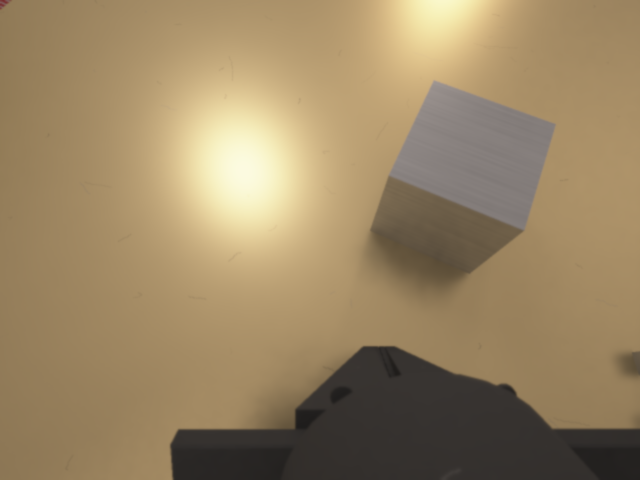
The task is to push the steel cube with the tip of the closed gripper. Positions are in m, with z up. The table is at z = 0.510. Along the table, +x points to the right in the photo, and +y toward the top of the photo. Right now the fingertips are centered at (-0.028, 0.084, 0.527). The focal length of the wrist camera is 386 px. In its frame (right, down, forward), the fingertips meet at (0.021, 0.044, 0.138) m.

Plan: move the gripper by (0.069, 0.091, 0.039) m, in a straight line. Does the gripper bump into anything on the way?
Yes.
